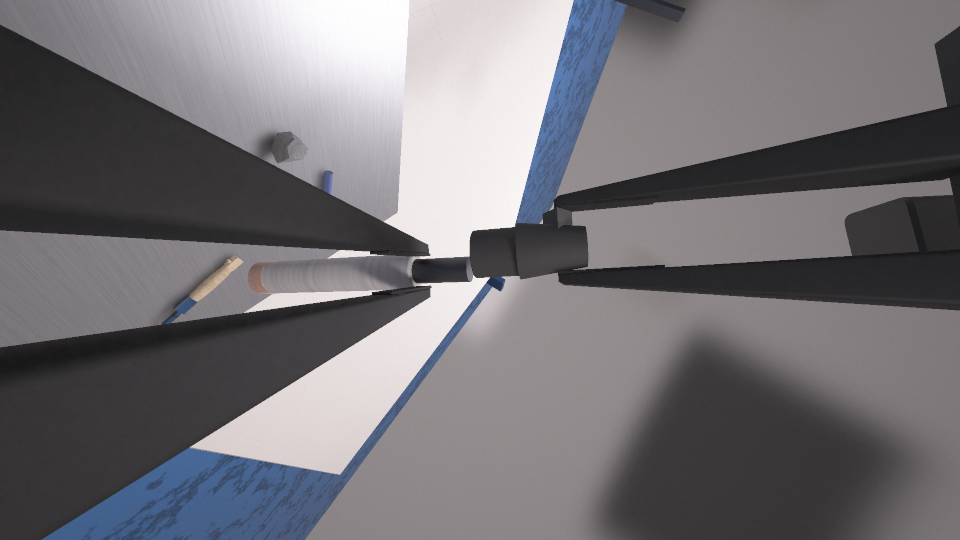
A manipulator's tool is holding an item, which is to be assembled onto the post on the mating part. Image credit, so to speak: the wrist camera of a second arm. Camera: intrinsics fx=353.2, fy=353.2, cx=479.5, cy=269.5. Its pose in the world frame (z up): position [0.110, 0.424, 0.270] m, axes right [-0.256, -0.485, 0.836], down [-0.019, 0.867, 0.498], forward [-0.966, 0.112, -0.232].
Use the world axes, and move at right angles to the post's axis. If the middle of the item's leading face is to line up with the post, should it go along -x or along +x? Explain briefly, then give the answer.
Move toward the bottom of the picture ≈ 5.7 mm, along [-0.05, 0.85, 0.53]
Move to the far side ≈ 6.0 mm, along [-1.00, -0.05, -0.03]
x: 5.7 × -0.05 + 6.0 × -1.0 = -6.3 mm
Answer: -x

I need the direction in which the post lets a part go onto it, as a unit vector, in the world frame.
[0.00, 0.53, -0.85]

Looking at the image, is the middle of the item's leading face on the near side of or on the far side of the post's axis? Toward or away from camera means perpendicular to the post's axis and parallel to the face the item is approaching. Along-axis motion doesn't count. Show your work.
Leading end at (475, 254), post at (470, 269)
Gap along the axis ≈ 4.1 mm
Pushed straight on, it lands at (465, 254)
Its miss has a component of 4.3 px to the near side
Scale that way ≈ 0.72 px/mm
Offset = 4.3 / 0.72 = 6.0 mm
Answer: Near side

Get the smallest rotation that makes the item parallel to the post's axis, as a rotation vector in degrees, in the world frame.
[-1, 2, 1]

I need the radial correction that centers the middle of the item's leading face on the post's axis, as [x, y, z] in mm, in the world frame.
[-6.3, 4.6, 2.9]

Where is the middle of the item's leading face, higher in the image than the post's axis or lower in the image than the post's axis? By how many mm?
Higher, 5.7 mm

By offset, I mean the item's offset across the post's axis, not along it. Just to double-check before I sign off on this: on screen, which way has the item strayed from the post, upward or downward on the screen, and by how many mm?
Upward, 5.7 mm

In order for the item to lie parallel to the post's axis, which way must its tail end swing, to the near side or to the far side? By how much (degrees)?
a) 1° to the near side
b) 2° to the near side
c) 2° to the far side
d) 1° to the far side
b

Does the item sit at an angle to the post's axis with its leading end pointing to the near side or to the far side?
Near side

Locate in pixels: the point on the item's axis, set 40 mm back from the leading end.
(582, 246)

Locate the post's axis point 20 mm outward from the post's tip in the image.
(518, 267)

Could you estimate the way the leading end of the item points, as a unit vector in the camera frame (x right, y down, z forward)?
[-0.98, 0.06, 0.21]

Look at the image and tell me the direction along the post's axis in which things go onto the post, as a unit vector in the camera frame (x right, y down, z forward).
[-0.97, 0.04, 0.26]

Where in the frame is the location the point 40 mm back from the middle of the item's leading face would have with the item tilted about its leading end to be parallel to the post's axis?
(582, 248)

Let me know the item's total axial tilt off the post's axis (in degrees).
3°
